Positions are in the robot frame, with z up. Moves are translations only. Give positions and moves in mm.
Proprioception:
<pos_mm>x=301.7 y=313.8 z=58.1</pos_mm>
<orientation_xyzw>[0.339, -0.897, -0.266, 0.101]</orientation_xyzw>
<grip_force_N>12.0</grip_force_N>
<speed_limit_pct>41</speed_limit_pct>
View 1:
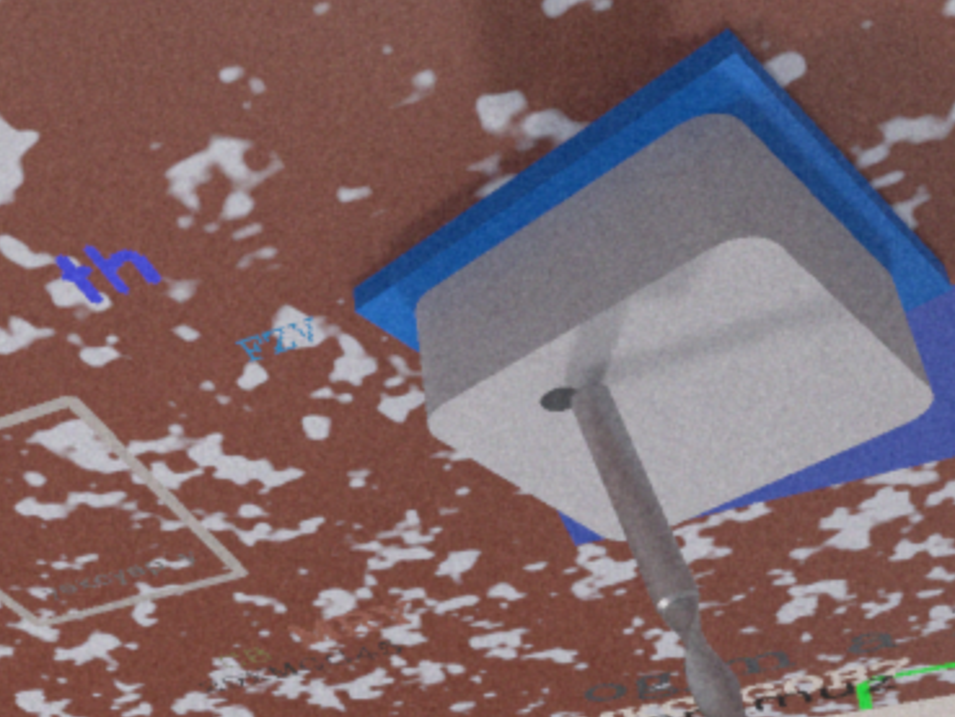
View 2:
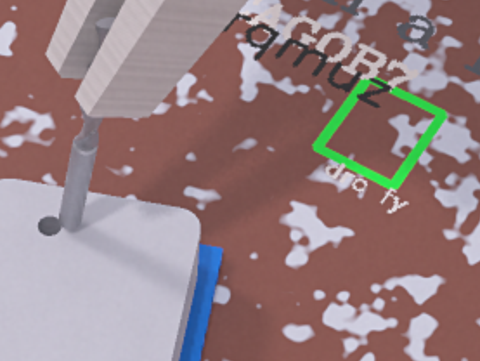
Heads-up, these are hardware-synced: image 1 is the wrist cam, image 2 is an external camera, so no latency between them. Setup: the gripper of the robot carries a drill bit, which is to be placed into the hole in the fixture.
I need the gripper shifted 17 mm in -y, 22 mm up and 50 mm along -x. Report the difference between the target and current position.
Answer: x=-50.0 y=-17.0 z=22.0
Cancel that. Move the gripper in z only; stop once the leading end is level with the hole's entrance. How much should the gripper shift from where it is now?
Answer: x=0.0 y=0.0 z=-2.3
